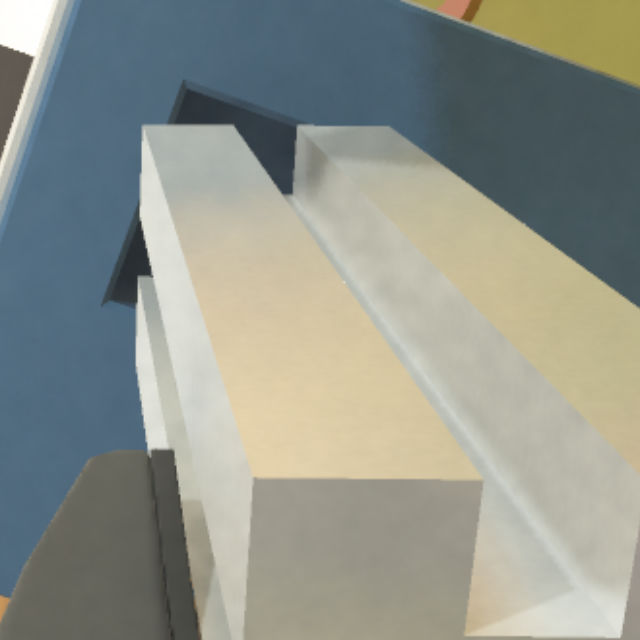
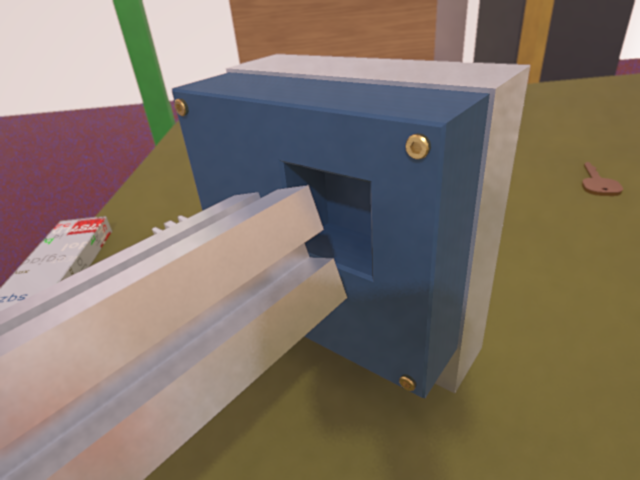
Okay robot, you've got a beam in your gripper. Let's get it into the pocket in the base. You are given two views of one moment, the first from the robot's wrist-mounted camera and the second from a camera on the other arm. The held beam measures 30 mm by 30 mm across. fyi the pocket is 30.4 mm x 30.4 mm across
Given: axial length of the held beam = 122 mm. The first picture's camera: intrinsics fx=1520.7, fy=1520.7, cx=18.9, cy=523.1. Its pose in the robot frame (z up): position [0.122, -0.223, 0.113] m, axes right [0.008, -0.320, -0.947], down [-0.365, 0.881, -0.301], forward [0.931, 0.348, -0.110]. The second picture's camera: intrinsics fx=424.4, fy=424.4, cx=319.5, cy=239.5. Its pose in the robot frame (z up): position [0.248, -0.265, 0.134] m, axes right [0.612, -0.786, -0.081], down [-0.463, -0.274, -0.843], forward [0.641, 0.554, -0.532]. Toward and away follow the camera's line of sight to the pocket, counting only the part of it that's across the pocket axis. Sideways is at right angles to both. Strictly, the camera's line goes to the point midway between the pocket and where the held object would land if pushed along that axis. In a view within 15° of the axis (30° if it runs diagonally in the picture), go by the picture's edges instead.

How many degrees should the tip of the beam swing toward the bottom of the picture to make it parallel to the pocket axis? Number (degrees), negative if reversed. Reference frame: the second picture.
-2
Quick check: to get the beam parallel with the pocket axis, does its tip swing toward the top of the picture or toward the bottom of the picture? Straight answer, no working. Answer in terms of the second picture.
up
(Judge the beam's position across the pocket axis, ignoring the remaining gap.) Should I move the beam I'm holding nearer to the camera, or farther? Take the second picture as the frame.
I should move it farther.
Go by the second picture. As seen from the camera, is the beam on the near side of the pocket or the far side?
near
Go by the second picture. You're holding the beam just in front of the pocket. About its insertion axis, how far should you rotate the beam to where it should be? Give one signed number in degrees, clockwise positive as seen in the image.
+19°
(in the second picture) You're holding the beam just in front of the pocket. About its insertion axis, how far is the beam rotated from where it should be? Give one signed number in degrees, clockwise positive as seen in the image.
-19°
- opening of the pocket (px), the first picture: x=251, y=234
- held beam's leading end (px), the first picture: x=257, y=247
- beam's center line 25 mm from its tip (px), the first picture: x=283, y=295
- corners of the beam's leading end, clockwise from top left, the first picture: x=142, y=124, x=388, y=125, x=367, y=362, x=135, y=360
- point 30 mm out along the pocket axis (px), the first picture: x=285, y=281
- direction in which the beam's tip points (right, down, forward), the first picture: [0.03, -0.38, 0.92]
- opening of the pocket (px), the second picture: x=325, y=220
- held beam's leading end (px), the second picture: x=287, y=243
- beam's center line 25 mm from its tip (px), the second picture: x=212, y=293
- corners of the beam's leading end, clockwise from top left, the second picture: x=234, y=195, x=308, y=185, x=346, y=297, x=271, y=288
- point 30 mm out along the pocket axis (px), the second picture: x=253, y=272
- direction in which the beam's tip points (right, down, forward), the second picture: [0.63, -0.44, 0.63]
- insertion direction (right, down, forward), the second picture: [0.61, -0.46, 0.64]
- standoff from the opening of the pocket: 17.8 mm
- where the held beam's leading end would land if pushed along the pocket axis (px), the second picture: x=328, y=215
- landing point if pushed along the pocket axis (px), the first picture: x=240, y=221
